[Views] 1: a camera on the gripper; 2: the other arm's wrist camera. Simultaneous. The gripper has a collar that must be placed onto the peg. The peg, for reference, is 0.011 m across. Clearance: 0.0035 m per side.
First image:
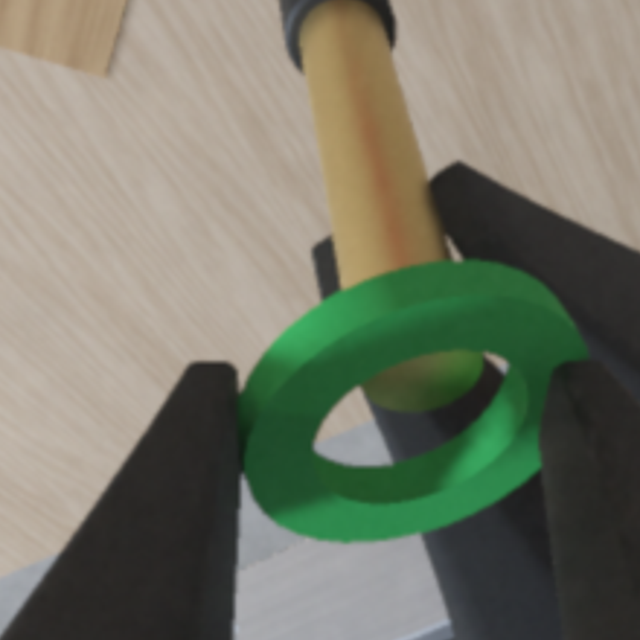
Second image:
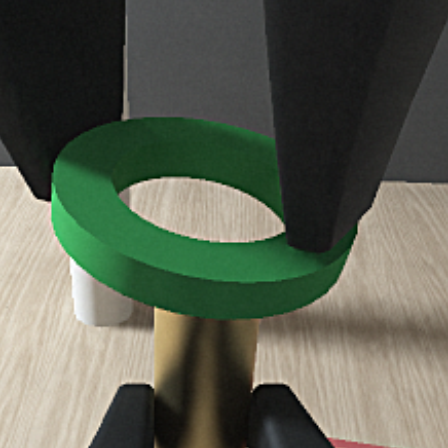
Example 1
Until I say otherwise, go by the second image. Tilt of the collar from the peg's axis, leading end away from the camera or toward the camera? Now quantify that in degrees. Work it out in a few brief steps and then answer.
If it were straight, the collar would be seen about 63° from end-on
It's seen about 58° from end-on
Its tail end leans 63 - 58 = 5° toward the camera, so its leading end points away from the camera
=> 5° away
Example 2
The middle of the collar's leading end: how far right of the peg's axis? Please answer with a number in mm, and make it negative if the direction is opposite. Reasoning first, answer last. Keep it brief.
Leading end at (199, 224), peg at (208, 269)
Gap along the axis ≈ 3.8 mm
Pushed straight on, it lands at (197, 258)
Its miss has a component of 11.7 px left
Scale that way ≈ 9.93 px/mm
Offset = 11.7 / 9.93 = 1.2 mm
=> -1.2
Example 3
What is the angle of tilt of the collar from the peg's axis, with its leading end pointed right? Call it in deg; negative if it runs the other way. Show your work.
Leading end at (199, 224)
10 mm back along its center line: (219, 130)
If it were straight, that would be at (203, 124)
The difference has a component of 16.3 px right
At about 11.15 px/mm, that's 16.3 / 11.15 = 1.5 mm
Its tail end leans asin(1.5 / 10) = 9° that way, so its leading end points left
=> -9
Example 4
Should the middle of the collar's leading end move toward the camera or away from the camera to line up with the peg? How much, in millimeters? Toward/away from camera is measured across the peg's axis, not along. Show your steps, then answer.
The second image: leading end at (199, 224), peg at (208, 269)
The first image: leading end at (404, 394), peg at (420, 369)
Let g be the gap along the axis, d the offset away from the second image's camera, and s the offset to the right in the second image
s ≈ -1.2 mm
In the second image it looks 4.3 mm out along the axis: 0.86 g + 0.51 d = 4.3
In the first image it looks 1.7 mm out along the axis: 0.74 g - 0.64 d - 0.19 s = 1.7
Solving: g = 3.8 mm, d = 2.1 mm
=> 2.1 mm toward
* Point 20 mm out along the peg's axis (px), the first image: (467, 569)
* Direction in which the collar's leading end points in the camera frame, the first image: [-0.28, -0.67, 0.69]
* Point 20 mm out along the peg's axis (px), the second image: (219, 59)
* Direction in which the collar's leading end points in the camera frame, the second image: [-0.14, 0.73, 0.67]
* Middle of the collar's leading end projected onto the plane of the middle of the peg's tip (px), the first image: (397, 361)
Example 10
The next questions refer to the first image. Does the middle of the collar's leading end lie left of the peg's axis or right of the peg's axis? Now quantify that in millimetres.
1.7 mm left
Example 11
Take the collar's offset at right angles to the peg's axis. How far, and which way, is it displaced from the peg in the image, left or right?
1.7 mm left
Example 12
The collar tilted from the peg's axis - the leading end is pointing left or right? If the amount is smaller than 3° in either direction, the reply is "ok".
Left
